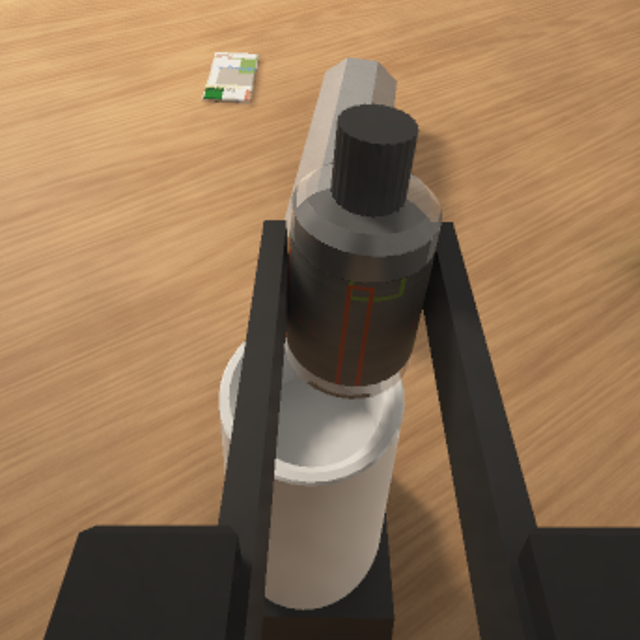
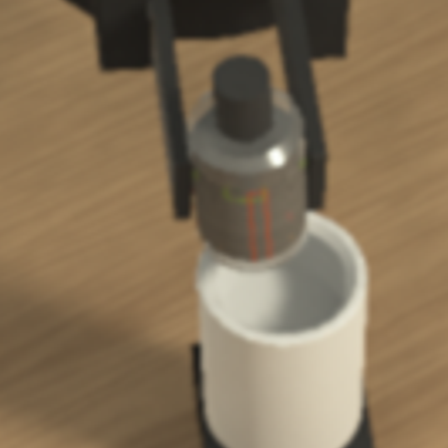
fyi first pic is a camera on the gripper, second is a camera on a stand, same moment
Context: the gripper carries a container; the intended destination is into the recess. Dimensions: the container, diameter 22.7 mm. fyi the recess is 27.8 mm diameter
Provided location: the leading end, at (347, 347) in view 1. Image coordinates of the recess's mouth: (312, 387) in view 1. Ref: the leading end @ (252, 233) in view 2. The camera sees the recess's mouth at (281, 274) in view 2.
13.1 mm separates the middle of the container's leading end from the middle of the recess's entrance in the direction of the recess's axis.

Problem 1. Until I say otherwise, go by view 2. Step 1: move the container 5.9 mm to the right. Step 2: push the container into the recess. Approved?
Yes. It's already straight, so go ahead.
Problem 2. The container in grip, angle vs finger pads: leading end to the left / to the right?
Right
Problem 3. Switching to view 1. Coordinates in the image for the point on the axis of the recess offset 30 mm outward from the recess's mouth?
(318, 273)
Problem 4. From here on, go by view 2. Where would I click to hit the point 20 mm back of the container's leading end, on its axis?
(248, 169)
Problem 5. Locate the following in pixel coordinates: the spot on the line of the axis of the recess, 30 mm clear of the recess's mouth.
(280, 181)
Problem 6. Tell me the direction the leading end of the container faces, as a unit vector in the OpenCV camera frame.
[-0.03, 0.44, 0.90]
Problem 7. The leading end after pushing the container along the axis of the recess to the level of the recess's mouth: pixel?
(253, 272)
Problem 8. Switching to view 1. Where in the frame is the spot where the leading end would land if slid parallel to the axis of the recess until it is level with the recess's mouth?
(342, 393)
